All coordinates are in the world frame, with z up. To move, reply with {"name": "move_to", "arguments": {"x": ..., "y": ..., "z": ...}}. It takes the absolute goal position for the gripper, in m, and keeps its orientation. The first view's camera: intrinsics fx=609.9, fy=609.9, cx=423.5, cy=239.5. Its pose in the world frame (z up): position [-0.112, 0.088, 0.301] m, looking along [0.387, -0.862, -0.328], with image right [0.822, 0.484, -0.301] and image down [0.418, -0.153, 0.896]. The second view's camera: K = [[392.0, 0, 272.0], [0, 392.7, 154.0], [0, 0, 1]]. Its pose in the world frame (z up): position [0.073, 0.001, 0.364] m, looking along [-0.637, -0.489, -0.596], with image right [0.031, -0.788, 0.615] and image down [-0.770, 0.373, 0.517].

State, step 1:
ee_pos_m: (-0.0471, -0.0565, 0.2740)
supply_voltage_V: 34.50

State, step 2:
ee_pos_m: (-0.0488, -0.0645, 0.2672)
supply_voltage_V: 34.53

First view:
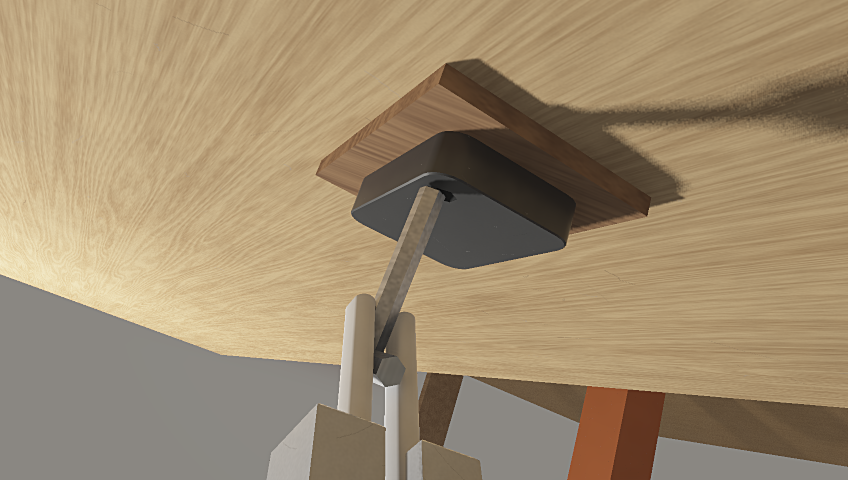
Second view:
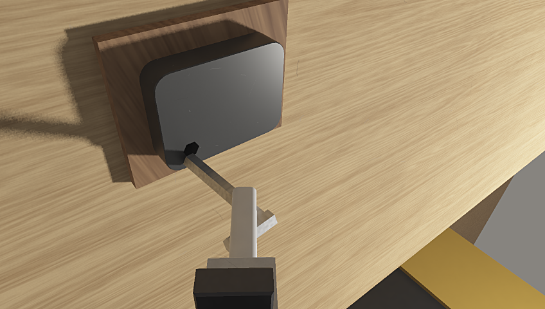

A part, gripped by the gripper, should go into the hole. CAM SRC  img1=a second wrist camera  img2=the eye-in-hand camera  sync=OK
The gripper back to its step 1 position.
{"name": "move_to", "arguments": {"x": -0.0471, "y": -0.0565, "z": 0.2740}}
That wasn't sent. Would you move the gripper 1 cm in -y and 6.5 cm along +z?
{"name": "move_to", "arguments": {"x": -0.0488, "y": -0.0745, "z": 0.3322}}
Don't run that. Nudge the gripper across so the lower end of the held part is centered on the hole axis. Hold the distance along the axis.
{"name": "move_to", "arguments": {"x": -0.0444, "y": -0.0667, "z": 0.2672}}
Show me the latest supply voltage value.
34.53 V
